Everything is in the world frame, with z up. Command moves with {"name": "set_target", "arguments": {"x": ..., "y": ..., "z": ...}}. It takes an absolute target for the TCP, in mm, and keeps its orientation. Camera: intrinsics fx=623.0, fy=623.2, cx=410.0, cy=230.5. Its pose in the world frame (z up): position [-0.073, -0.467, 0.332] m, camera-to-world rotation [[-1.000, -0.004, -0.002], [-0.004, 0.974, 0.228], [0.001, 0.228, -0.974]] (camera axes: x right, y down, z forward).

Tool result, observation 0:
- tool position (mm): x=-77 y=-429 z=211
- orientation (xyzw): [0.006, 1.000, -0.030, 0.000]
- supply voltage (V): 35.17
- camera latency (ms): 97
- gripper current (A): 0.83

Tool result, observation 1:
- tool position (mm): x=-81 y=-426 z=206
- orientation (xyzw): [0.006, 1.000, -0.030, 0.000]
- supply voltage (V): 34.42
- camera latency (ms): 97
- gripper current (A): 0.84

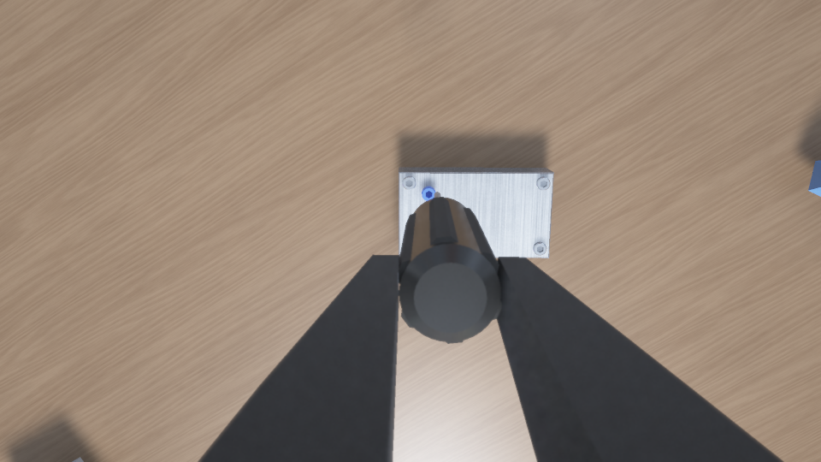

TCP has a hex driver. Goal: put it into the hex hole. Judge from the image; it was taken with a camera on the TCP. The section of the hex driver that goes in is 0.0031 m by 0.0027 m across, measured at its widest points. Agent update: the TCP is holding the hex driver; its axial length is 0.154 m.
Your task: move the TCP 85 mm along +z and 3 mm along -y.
{"name": "set_target", "arguments": {"x": -81, "y": -429, "z": 291}}
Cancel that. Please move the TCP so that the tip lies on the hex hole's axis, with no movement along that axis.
{"name": "set_target", "arguments": {"x": -79, "y": -419, "z": 206}}
